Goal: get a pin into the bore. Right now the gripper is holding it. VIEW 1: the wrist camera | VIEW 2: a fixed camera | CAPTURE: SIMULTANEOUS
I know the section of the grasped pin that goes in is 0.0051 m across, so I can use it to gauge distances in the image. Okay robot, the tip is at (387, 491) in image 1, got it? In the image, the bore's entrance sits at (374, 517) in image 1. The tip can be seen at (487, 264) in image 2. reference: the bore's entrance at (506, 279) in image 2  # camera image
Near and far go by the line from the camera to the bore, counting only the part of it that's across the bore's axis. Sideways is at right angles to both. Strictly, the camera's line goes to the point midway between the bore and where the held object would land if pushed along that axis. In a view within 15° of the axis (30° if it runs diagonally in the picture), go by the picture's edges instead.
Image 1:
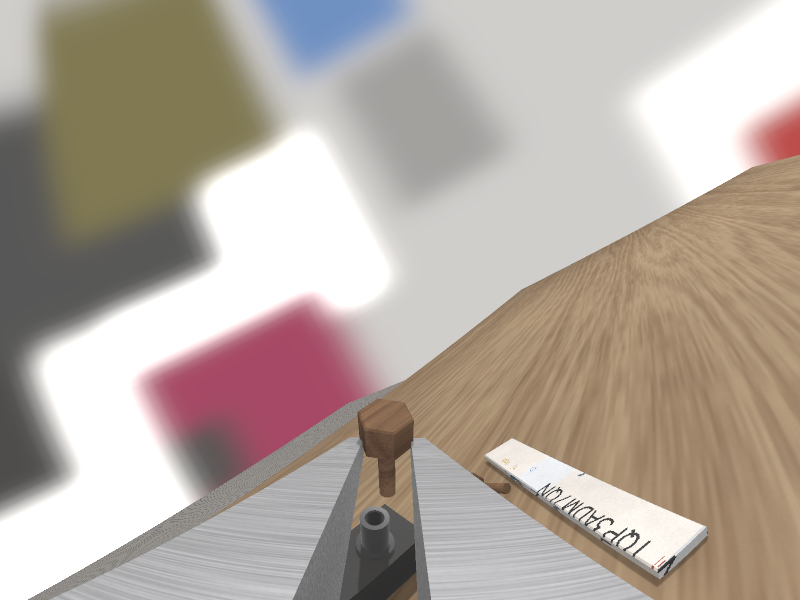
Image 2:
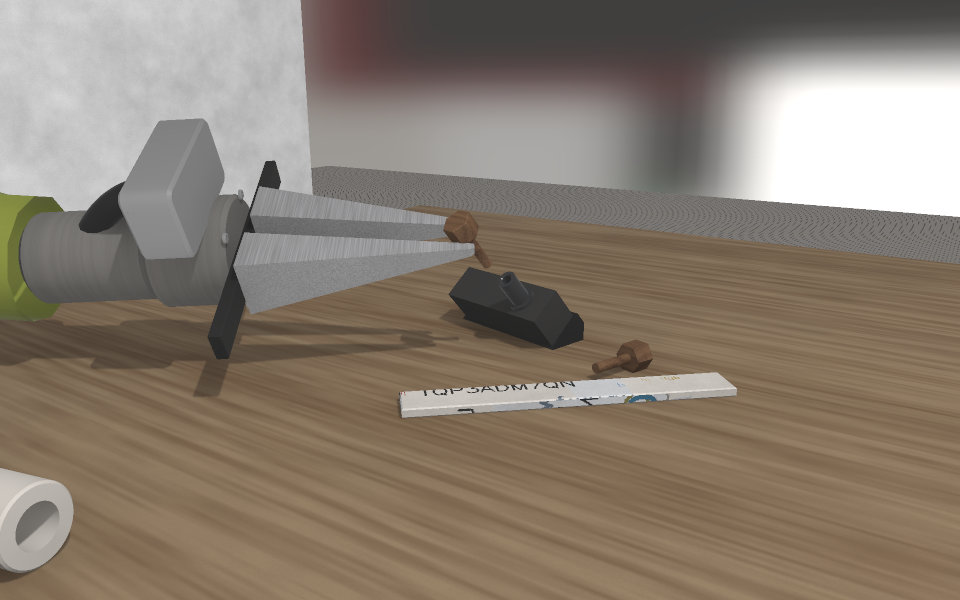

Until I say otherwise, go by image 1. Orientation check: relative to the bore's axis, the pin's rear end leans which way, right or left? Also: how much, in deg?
Left, 1.4°
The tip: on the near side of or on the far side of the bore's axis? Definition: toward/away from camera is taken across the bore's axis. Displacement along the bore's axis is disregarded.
Near side
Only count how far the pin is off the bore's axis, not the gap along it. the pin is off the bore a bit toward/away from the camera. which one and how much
toward, 1.8 mm
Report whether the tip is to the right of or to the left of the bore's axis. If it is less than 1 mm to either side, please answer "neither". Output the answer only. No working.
Right
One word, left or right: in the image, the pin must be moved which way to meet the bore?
left
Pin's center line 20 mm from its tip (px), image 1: (386, 448)
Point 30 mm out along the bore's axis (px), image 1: (373, 461)
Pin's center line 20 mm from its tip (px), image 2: (468, 238)
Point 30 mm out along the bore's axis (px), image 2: (478, 242)
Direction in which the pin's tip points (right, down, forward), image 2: [0.49, 0.63, 0.60]
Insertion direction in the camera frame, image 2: [0.49, 0.61, 0.62]
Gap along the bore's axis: 17.6 mm
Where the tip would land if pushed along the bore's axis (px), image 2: (503, 286)
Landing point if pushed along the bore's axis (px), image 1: (387, 522)
